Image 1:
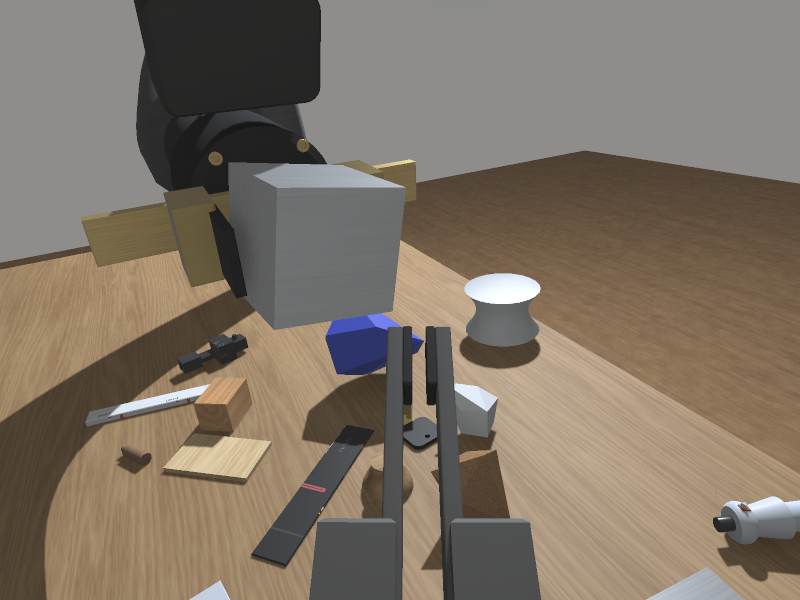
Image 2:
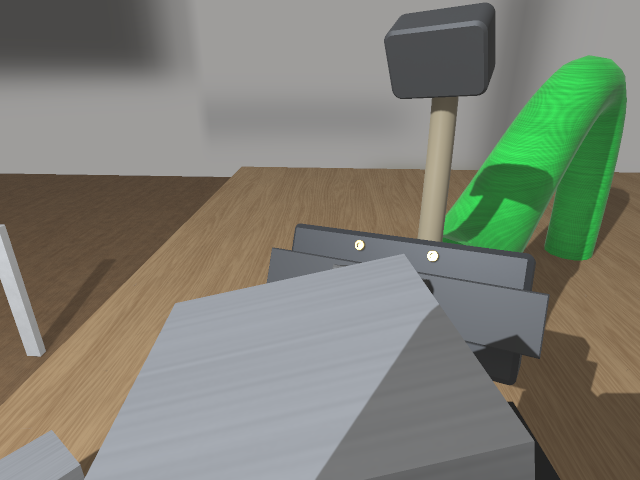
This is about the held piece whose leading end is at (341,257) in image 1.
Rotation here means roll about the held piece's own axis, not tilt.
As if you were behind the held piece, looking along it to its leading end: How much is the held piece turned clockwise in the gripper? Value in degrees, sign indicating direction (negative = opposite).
-11
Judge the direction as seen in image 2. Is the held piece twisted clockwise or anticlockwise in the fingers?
anticlockwise
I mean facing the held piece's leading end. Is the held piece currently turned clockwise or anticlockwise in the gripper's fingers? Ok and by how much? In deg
clockwise, 11 deg
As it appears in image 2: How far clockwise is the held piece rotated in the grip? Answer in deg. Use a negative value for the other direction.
-11
